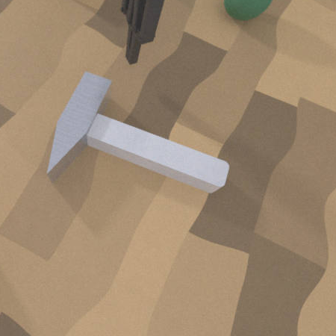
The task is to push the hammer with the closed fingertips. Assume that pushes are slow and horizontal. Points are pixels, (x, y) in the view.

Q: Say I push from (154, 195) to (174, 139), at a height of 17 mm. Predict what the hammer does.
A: It slides, and turns counterclockwise by about 25° (seen from above).
